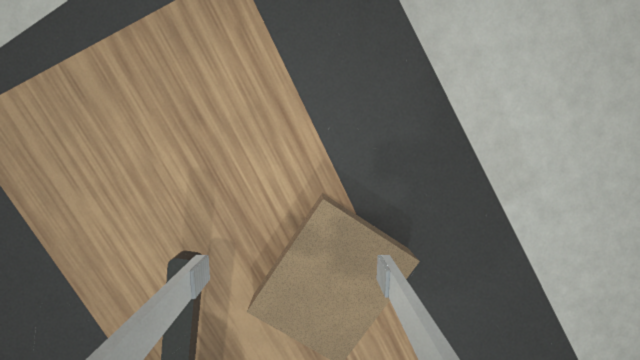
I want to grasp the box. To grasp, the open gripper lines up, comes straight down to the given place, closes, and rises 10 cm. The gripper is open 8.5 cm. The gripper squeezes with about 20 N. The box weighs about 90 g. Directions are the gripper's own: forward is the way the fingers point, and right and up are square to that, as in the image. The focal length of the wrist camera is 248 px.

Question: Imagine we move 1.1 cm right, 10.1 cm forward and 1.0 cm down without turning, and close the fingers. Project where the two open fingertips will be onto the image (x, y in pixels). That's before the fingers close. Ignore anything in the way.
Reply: [268, 222] and [360, 222]

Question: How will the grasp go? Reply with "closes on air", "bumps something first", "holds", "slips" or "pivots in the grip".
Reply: bumps something first

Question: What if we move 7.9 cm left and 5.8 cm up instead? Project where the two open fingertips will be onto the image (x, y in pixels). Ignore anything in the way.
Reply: [30, 149] and [215, 151]

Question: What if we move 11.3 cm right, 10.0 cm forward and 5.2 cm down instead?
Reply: [378, 265] and [466, 265]
